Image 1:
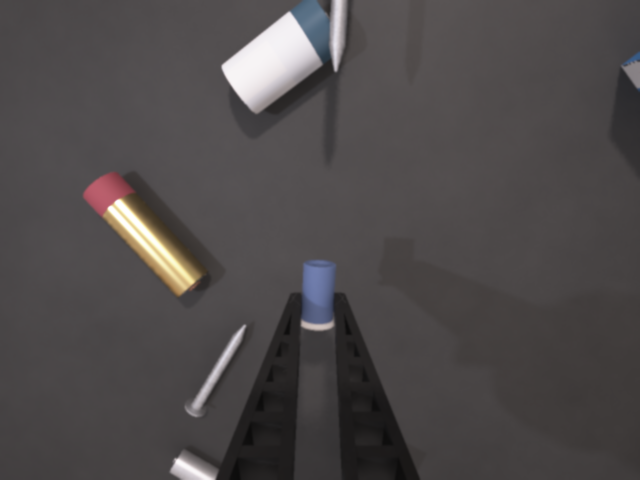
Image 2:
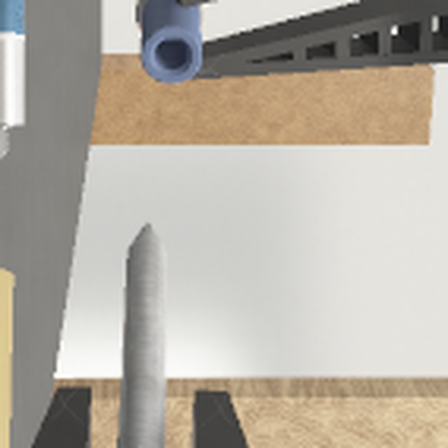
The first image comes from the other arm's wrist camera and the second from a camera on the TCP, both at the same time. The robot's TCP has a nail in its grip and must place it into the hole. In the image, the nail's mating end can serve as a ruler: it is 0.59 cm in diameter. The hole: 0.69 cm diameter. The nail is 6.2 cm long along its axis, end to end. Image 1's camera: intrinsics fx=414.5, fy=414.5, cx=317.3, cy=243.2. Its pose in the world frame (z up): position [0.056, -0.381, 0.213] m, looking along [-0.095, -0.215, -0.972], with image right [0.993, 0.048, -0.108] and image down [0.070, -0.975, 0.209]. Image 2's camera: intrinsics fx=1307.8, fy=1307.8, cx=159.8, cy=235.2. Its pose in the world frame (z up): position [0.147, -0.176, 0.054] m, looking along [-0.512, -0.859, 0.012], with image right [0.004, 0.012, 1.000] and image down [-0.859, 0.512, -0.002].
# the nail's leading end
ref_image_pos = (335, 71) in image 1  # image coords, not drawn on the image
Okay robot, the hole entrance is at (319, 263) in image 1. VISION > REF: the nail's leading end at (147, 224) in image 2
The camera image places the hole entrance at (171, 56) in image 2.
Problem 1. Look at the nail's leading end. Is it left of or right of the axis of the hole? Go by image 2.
Left

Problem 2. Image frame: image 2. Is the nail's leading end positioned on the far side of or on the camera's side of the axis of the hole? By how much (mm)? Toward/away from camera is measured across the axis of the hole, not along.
Camera's side, 2 mm
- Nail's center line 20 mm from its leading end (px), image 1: (339, 11)
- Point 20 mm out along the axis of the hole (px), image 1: (322, 212)
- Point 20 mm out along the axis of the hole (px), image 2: (171, 98)
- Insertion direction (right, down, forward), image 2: [0.01, -0.51, 0.86]
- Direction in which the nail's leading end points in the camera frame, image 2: [0.01, -0.51, 0.86]
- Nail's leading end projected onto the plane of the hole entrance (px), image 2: (152, 48)
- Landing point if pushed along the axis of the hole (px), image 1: (325, 261)
